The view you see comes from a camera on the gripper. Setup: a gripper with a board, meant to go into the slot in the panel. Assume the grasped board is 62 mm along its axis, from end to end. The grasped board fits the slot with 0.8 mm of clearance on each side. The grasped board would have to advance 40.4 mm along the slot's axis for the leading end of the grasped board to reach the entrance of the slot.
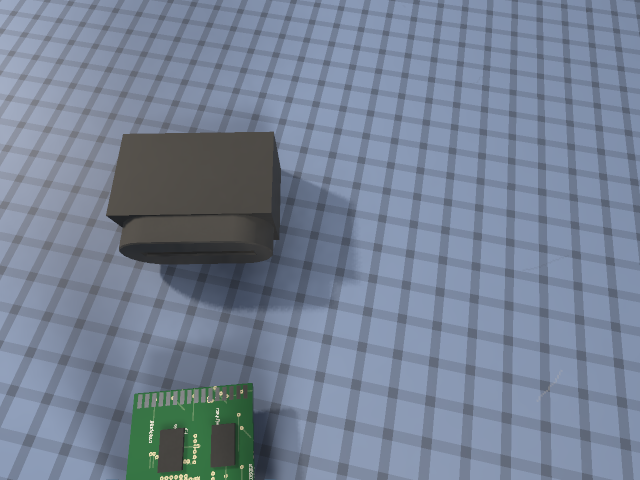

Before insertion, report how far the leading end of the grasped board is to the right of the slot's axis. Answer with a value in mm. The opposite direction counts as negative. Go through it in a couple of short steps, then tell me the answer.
Tip at [194, 388], slot at [199, 253]
Gap along the axis ≈ 40.4 mm
Pushed straight in, it lands at [207, 255]
Its miss has a component of 8.1 px to the right
Scale that way ≈ 3.21 px/mm
Offset = 8.1 / 3.21 = 2.5 mm
So: +2.5
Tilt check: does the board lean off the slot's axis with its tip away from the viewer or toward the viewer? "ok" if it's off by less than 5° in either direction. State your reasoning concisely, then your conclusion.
If it were straight, the board would be seen about 92° from end-on
It's seen about 89° from end-on
Its back end leans 92 - 89 = 3° toward the viewer, so its tip points away from the viewer
So: ok
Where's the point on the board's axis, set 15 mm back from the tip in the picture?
[191, 446]
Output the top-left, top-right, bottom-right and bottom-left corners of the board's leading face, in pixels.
[134, 393], [252, 382], [253, 382], [137, 393]
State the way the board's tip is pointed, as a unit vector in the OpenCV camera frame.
[-0.08, -0.93, 0.37]
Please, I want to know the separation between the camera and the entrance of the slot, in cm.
12.1 cm
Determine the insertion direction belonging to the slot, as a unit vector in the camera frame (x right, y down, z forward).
[-0.02, -0.94, 0.35]
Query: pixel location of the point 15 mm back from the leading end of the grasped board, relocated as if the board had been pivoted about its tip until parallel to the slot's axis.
[188, 446]
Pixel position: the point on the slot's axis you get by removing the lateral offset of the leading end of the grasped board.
[185, 388]
